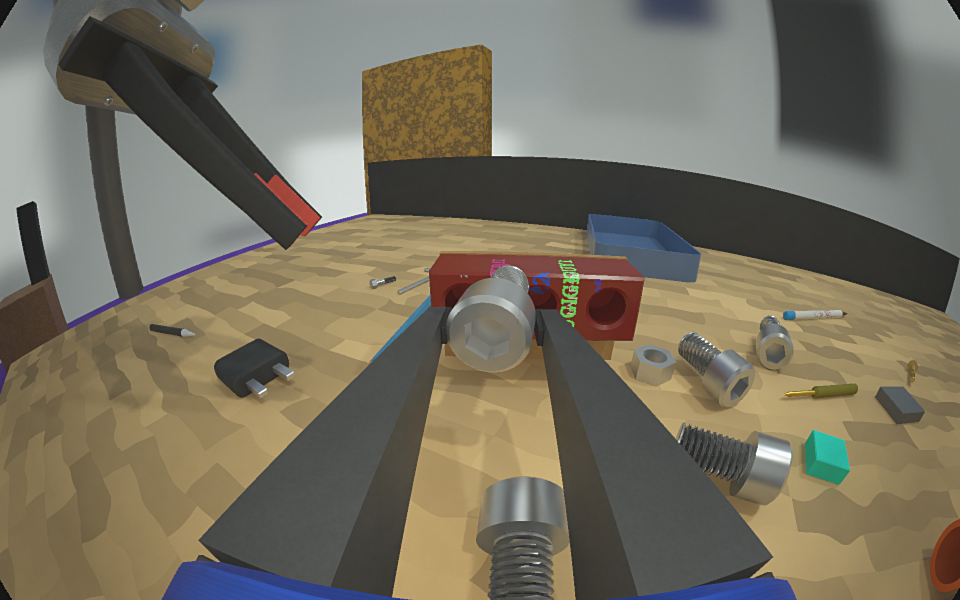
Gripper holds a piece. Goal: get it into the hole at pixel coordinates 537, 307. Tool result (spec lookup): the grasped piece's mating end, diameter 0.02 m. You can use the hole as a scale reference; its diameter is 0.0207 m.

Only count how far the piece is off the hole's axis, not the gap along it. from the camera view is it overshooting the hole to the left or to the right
to the left
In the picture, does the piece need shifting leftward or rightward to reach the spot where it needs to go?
It needs shifting rightward.
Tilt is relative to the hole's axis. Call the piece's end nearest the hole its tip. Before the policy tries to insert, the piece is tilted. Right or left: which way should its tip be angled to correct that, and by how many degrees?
Left, 7.6 degrees
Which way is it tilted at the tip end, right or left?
right
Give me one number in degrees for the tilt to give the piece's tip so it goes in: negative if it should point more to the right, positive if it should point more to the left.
+7.6°
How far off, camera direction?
15 mm too close to the camera.
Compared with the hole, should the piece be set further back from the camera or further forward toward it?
Further back
